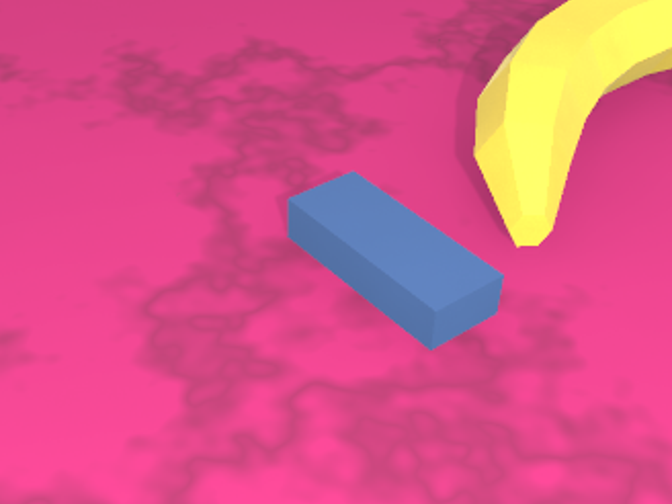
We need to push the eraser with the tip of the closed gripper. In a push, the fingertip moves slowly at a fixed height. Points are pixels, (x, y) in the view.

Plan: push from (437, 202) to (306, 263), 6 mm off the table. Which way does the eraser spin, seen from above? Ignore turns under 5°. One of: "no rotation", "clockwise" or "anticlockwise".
anticlockwise
